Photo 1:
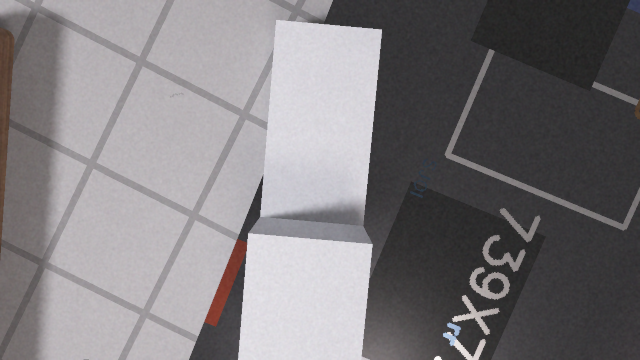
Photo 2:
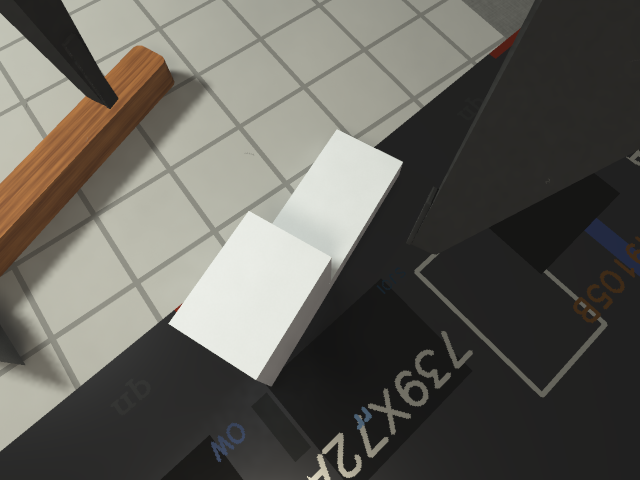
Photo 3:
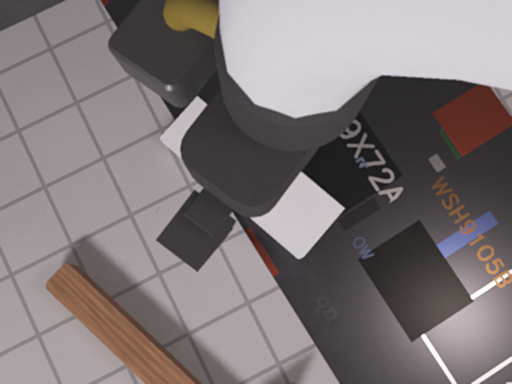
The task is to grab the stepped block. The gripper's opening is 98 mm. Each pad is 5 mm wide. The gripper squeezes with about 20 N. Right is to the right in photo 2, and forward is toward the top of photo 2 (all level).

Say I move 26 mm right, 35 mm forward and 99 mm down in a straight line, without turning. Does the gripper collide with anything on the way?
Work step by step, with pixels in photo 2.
Path of the gripper's tip: (252, 166) to (334, 202)
Height above the table: 145 mm to 46 mm
Nothing is in the way.
Answer: No
